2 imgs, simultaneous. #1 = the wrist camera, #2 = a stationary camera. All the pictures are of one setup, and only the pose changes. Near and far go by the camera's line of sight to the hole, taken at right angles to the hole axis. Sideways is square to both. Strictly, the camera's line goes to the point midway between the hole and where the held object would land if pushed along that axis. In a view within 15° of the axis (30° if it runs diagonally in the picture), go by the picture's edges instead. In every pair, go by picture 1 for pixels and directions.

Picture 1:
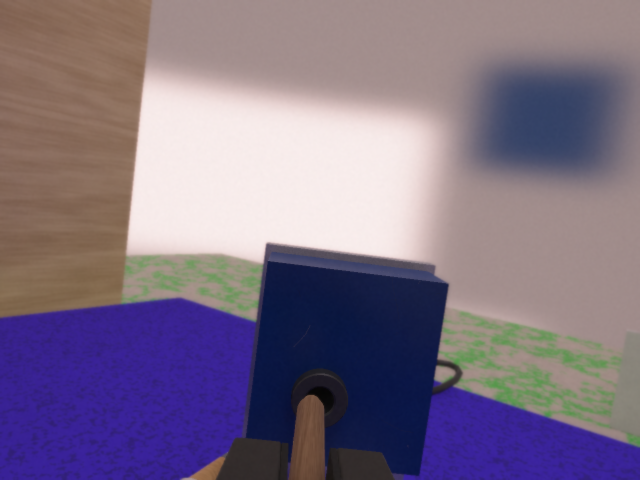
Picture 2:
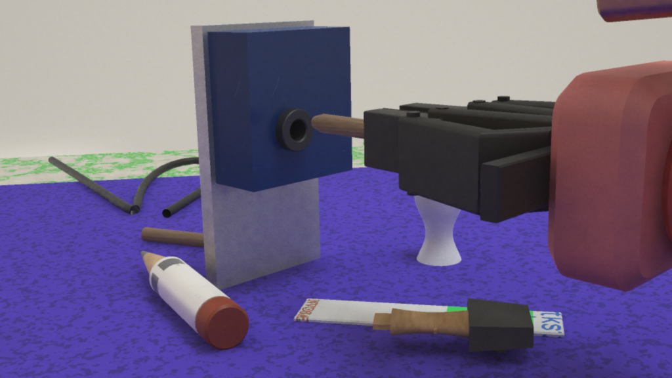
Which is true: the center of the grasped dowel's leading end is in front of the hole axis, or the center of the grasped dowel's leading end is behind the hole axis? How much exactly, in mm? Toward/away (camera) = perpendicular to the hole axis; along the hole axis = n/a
In front, 6.2 mm

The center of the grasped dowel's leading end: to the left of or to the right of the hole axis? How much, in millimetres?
Left, 2.7 mm

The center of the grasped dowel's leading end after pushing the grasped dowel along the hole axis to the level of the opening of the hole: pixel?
[309, 383]

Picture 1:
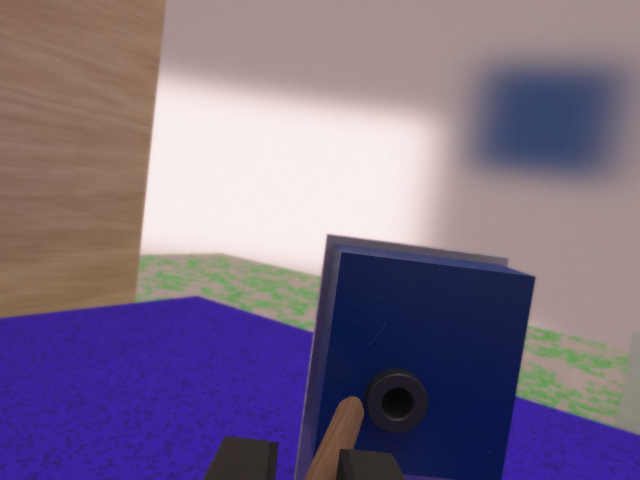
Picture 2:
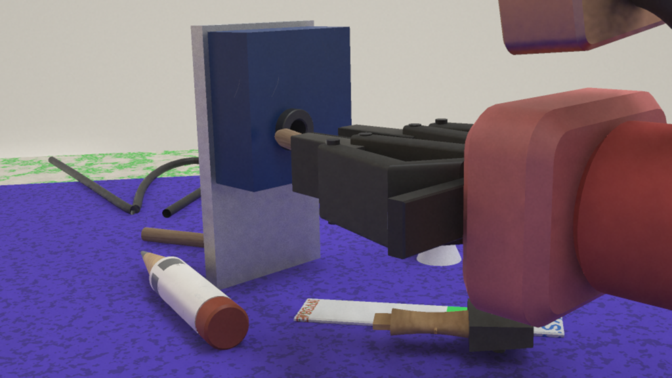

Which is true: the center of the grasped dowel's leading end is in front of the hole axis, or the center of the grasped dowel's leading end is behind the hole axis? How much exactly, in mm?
In front, 6.5 mm

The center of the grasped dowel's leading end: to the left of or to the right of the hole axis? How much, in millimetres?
Left, 12.4 mm

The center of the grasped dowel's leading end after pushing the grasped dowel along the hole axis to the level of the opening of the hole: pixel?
[351, 399]

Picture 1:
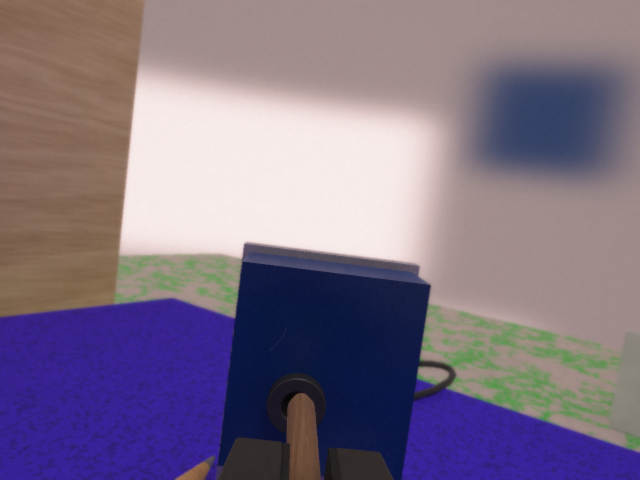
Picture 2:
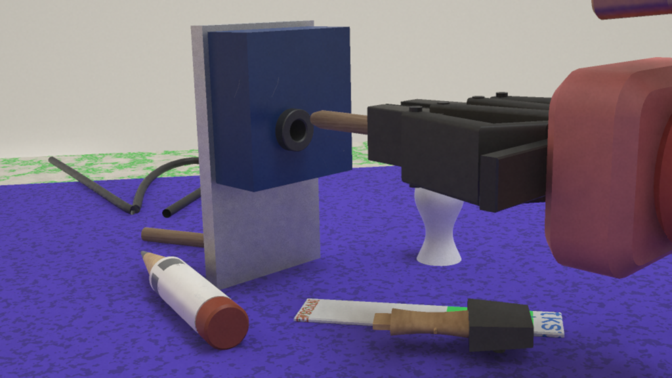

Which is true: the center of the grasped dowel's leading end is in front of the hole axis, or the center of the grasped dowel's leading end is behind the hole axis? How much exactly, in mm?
In front, 5.9 mm

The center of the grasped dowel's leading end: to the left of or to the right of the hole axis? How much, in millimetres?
Right, 1.5 mm

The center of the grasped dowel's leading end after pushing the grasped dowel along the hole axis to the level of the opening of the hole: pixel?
[300, 389]

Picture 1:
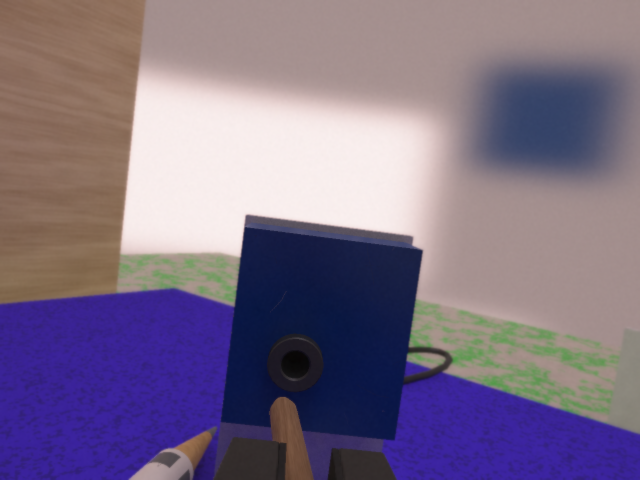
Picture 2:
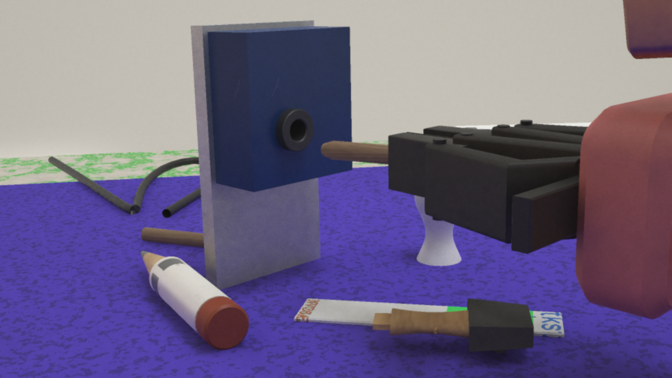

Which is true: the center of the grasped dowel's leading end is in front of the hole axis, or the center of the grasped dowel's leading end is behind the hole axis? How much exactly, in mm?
Behind, 5.4 mm

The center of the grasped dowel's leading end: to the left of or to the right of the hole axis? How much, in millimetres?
Left, 3.5 mm

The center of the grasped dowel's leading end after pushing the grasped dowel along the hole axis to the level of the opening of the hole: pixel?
[283, 381]
